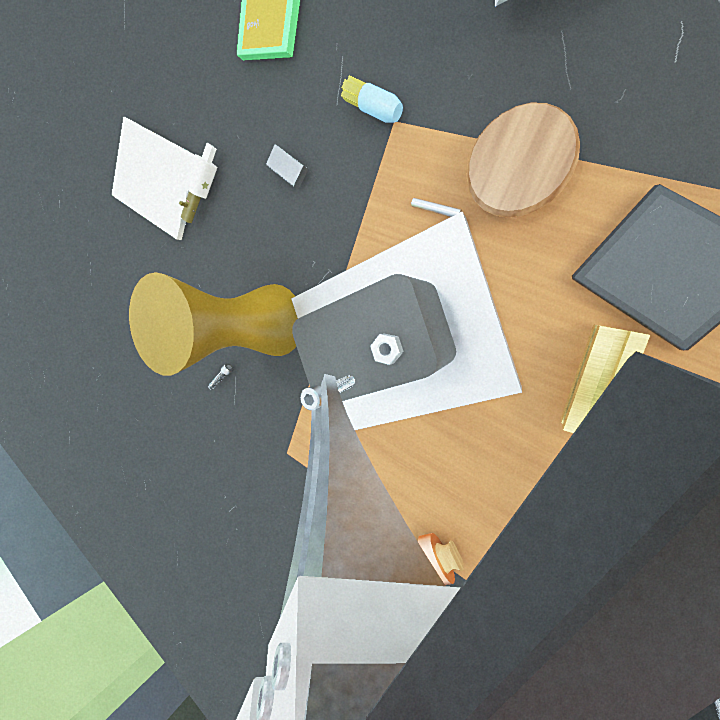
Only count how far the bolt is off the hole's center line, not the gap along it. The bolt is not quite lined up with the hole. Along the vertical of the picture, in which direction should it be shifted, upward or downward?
Upward
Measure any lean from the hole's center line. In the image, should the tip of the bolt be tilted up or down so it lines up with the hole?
down
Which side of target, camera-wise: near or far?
Far.
